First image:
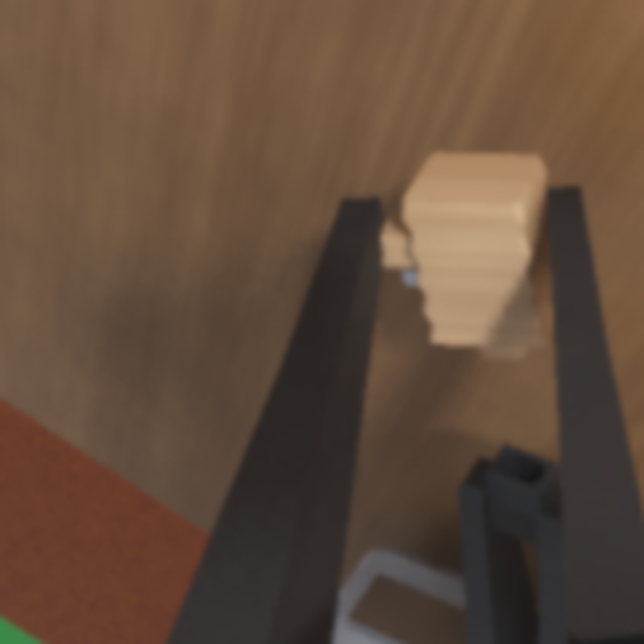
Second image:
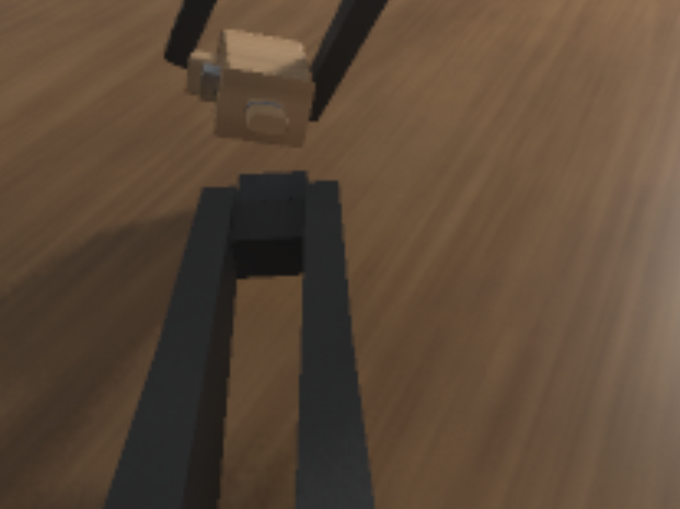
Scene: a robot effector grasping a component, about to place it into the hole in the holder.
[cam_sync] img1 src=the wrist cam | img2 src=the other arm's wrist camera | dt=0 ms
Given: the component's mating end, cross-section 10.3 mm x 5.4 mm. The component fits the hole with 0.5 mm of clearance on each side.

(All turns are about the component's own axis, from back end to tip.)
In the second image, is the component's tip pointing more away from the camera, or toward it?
Toward

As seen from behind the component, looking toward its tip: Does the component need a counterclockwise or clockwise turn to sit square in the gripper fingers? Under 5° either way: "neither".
Counterclockwise
